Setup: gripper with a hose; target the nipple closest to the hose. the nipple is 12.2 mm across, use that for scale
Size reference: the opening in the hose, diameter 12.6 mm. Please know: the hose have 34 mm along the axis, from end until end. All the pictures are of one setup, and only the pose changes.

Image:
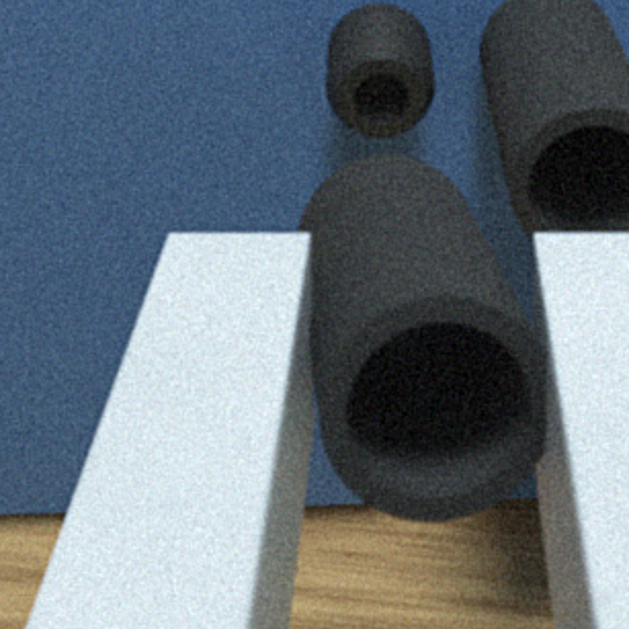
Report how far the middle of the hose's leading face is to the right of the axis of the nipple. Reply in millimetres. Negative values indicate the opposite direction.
-0.2

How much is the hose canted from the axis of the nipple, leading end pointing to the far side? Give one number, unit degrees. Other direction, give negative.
10

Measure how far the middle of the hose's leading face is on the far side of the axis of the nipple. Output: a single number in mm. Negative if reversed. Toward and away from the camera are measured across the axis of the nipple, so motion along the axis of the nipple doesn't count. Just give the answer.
1.8
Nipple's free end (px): (381, 99)
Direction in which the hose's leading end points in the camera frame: [-0.13, -0.15, 0.98]
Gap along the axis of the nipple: 26.7 mm

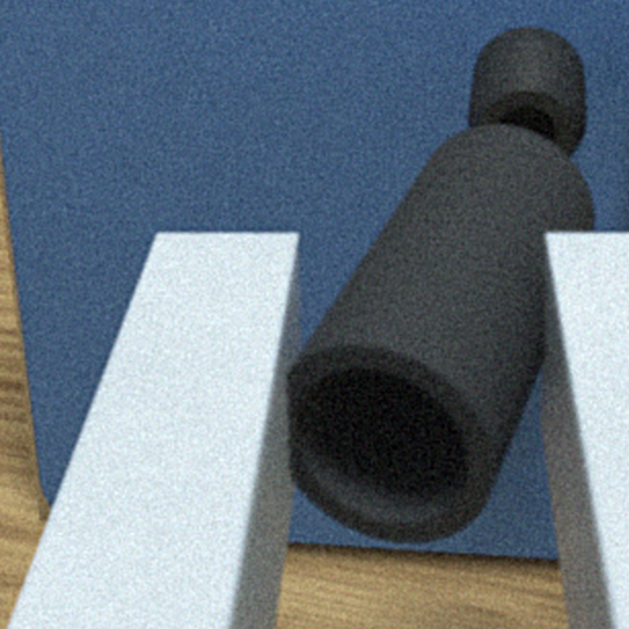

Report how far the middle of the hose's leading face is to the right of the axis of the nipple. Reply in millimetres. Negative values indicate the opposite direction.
-1.5

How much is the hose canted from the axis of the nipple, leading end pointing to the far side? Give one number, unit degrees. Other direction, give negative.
-1

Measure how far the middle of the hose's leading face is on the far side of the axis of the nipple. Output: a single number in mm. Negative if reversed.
0.0
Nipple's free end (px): (526, 133)
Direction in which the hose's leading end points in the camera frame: [0.31, -0.34, 0.89]
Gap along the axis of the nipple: 14.7 mm

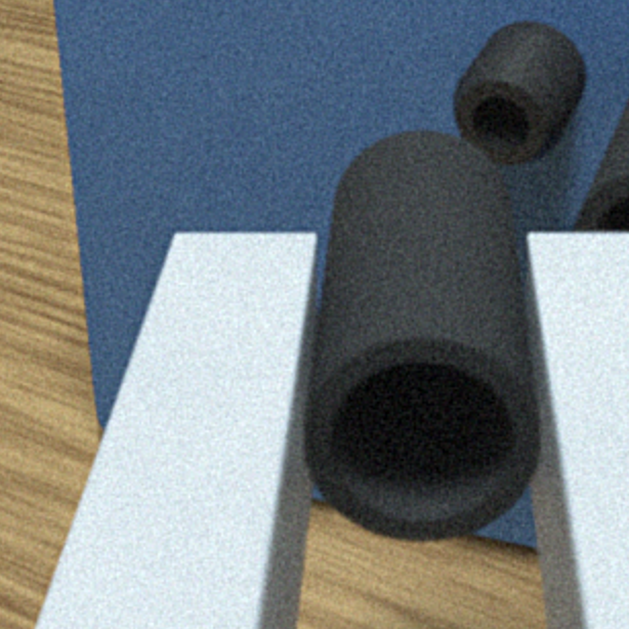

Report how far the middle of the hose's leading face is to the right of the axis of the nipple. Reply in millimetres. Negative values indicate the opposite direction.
-2.5

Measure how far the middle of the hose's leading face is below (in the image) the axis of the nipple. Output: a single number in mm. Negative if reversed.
0.7
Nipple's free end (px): (500, 123)
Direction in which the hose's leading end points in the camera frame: [0.00, -0.30, 0.95]
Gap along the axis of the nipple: 18.2 mm

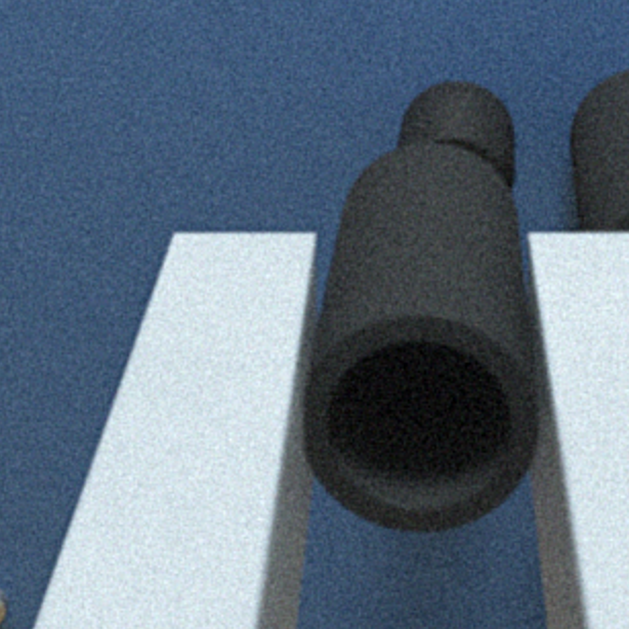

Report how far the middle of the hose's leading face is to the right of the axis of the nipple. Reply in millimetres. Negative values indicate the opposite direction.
-1.7

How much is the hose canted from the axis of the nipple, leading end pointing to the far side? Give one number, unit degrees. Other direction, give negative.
1

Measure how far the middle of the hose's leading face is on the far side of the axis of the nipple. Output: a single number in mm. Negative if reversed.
0.8
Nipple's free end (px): (452, 184)
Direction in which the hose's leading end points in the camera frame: [0.03, -0.22, 0.97]
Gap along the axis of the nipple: 8.3 mm

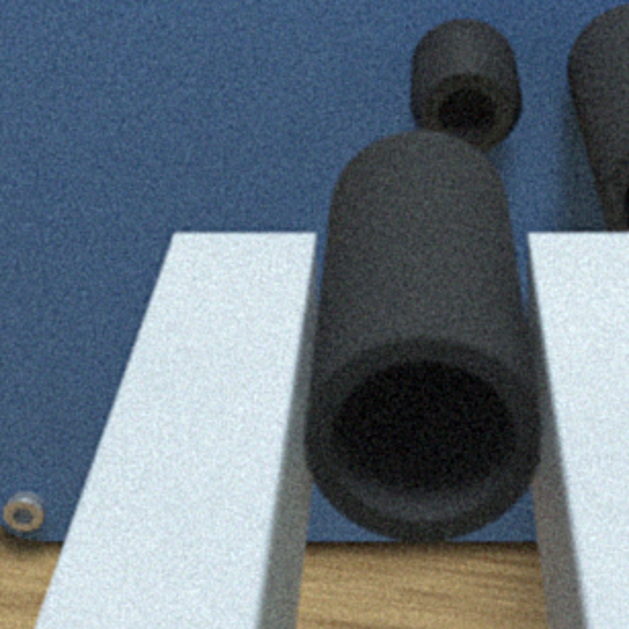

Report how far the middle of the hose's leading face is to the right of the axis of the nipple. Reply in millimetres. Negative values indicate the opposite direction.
-5.0

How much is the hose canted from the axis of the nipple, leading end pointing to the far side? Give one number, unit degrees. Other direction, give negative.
0

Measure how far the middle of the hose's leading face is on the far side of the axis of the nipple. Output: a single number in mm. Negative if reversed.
0.0
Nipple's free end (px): (467, 114)
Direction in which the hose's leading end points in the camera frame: [-0.01, -0.30, 0.95]
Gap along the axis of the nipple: 21.6 mm

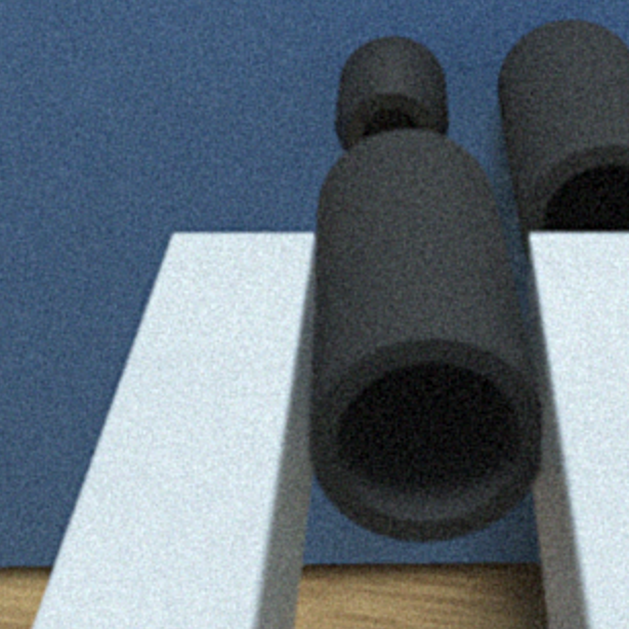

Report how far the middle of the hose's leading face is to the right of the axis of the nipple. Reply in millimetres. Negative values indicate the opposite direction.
1.5

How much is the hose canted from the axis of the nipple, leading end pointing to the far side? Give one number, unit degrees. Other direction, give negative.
0

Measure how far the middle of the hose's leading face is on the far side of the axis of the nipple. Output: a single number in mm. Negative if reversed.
-1.0
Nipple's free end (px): (391, 135)
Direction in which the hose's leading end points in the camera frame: [-0.06, -0.30, 0.95]
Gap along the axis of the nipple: 18.8 mm

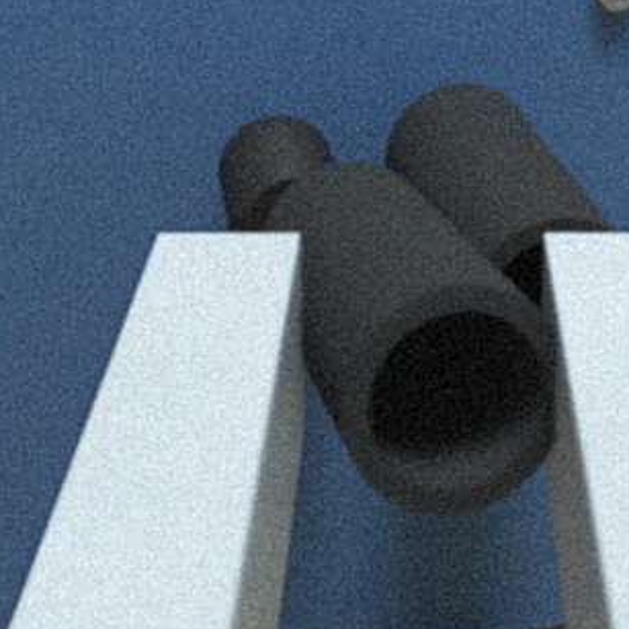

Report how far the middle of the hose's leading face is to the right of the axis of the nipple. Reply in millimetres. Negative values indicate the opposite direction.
3.9

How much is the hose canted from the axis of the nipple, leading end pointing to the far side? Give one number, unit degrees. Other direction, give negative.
7

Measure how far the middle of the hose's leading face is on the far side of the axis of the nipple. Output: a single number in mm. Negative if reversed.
-0.9
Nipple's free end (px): (293, 223)
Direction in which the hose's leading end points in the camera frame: [-0.27, -0.12, 0.95]
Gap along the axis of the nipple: 9.9 mm

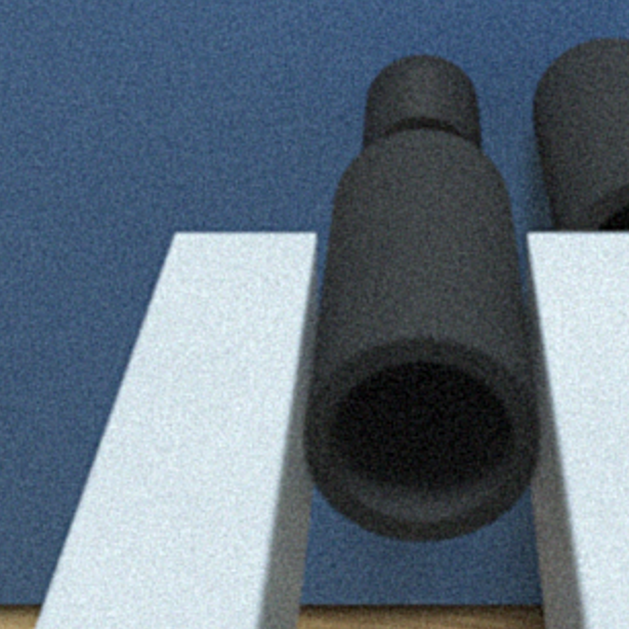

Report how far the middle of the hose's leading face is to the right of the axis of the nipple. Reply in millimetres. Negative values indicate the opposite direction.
0.0

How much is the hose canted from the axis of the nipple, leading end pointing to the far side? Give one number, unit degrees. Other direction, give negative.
0

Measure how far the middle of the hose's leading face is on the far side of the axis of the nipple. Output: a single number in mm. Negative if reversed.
0.0
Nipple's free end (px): (422, 160)
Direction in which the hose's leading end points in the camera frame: [0.00, -0.30, 0.95]
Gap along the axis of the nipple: 10.7 mm
